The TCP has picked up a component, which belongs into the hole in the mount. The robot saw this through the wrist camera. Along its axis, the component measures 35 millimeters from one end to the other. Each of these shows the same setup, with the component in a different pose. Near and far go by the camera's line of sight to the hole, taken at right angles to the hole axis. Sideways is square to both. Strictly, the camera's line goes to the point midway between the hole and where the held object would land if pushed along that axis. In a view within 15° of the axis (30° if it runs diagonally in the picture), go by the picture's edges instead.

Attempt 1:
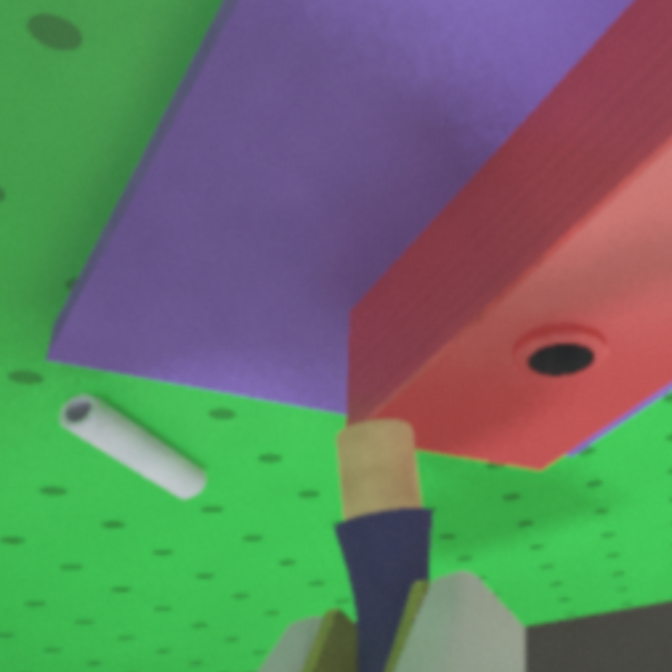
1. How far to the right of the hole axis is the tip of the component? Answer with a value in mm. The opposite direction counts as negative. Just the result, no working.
-25
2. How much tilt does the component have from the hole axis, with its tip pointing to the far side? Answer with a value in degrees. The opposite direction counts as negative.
-9
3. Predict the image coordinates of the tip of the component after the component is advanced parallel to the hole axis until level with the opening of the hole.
(375, 366)

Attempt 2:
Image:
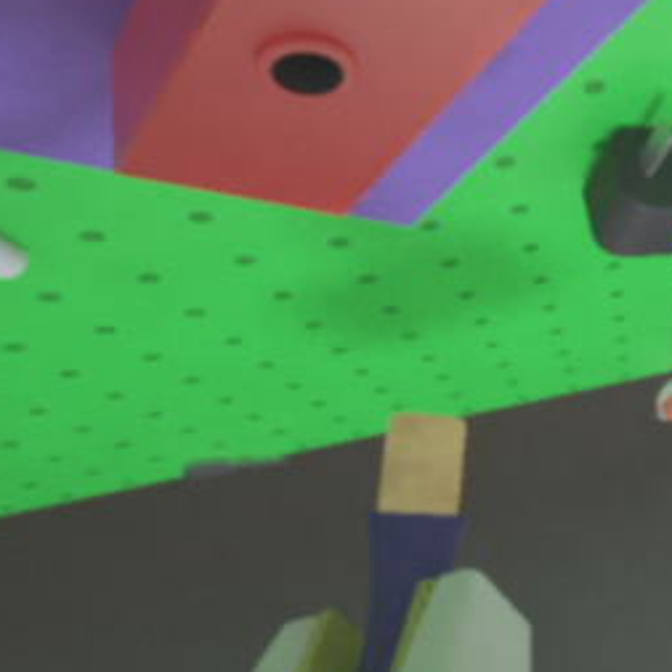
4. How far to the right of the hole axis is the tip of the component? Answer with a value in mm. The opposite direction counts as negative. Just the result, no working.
9
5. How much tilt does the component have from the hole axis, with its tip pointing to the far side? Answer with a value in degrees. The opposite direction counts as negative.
-10
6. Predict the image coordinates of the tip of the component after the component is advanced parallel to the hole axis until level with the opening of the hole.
(376, 68)

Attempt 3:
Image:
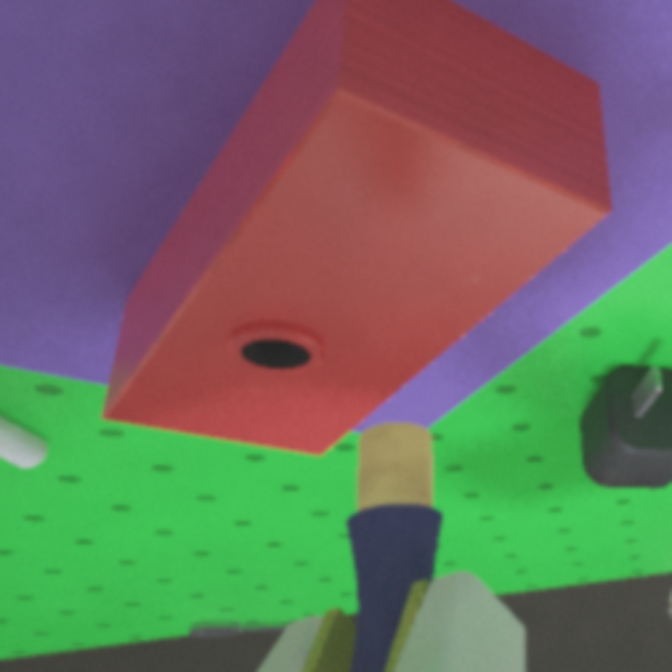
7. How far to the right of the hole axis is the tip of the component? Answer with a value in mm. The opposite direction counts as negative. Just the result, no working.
16
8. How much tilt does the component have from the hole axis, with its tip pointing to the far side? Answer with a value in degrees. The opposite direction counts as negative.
2
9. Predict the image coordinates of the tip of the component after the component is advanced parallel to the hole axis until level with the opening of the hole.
(400, 310)

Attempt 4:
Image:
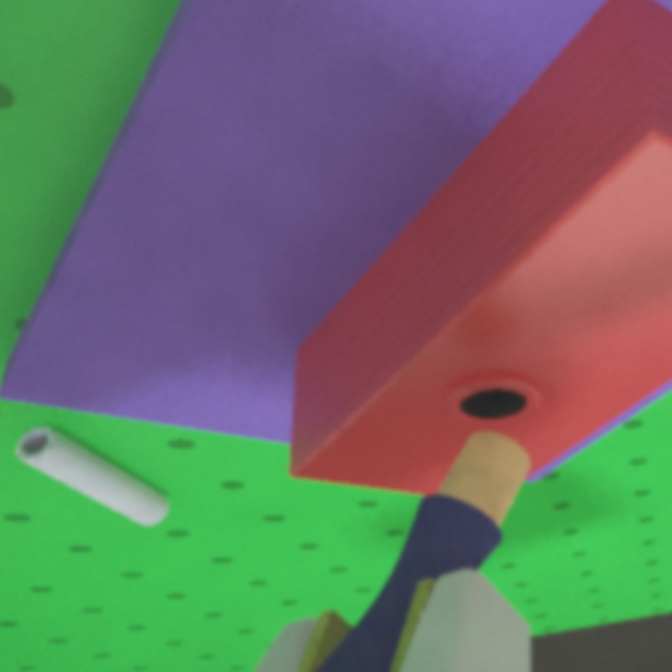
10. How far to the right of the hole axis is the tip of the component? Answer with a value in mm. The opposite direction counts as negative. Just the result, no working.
0
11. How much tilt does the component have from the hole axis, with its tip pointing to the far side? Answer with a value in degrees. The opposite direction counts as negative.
10
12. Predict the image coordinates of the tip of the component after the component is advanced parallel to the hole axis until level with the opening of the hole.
(496, 398)

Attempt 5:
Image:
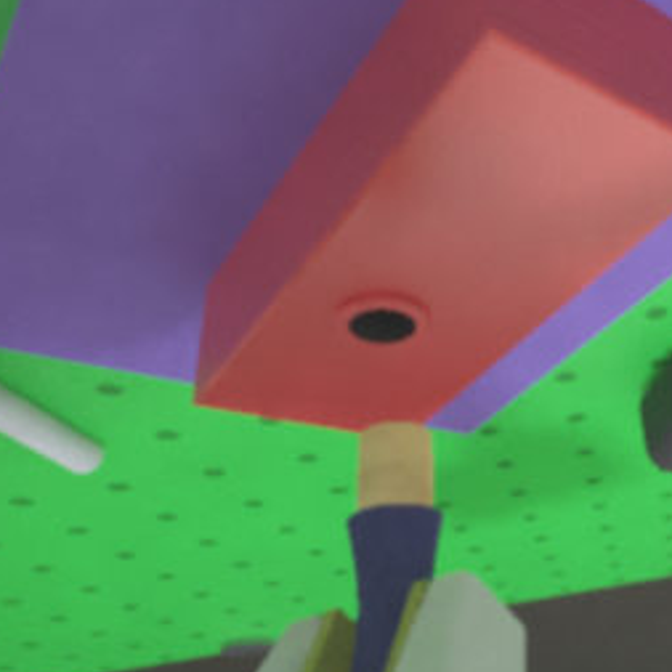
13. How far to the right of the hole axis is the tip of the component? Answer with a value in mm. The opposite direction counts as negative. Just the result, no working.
2
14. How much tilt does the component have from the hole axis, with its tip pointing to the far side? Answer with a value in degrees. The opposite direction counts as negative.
0
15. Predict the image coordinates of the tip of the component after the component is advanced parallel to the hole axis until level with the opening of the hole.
(395, 310)

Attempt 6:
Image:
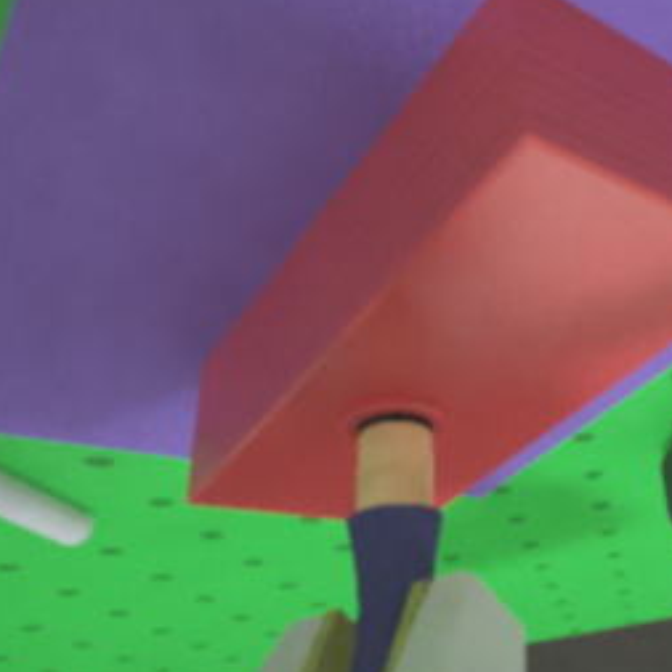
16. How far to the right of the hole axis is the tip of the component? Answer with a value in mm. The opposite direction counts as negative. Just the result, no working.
0
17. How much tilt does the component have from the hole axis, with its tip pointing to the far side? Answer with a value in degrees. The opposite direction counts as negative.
0
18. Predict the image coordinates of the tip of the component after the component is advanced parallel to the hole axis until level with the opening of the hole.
(395, 428)

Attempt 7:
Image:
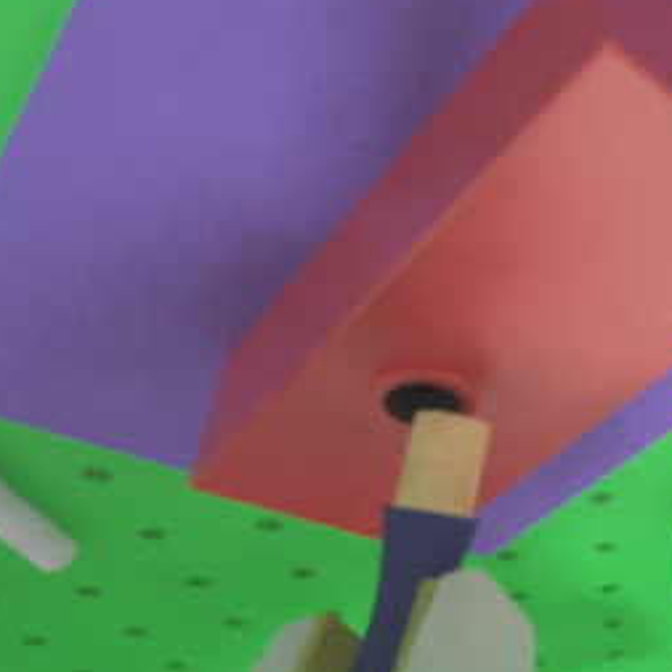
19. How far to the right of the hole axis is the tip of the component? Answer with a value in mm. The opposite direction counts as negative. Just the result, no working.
4
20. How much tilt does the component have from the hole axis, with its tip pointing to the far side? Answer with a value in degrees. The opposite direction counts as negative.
-28
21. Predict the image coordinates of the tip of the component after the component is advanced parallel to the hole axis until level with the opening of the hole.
(455, 405)

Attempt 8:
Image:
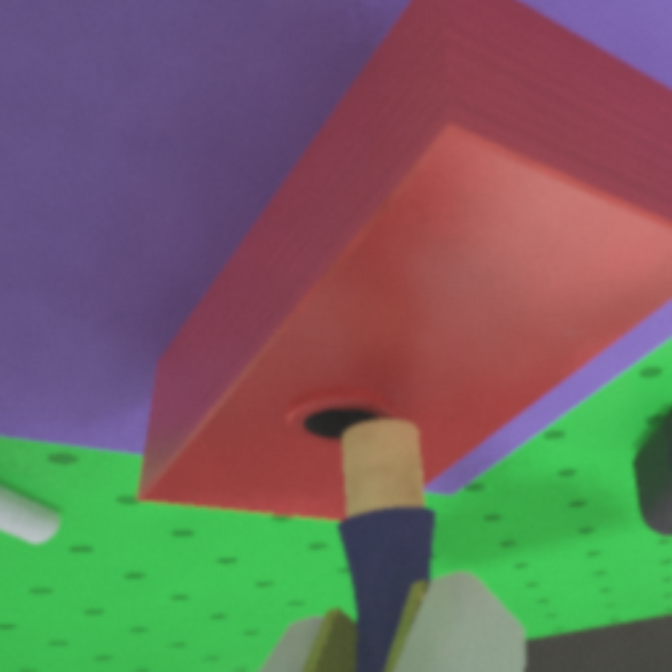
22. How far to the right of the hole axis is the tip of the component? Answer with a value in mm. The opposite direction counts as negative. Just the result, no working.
5
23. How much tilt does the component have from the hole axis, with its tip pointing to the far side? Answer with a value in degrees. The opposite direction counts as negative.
-6
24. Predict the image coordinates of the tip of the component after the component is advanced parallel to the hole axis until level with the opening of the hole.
(380, 411)
